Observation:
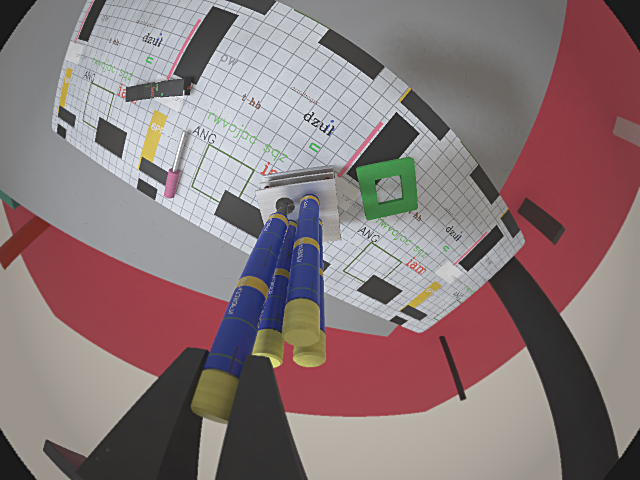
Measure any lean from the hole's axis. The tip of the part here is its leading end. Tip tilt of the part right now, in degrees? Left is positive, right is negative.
-3°
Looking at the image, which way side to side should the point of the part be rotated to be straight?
Left
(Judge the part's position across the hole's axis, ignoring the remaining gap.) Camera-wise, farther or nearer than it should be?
Nearer
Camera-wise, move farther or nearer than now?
Farther
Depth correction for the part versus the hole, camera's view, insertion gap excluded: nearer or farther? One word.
farther
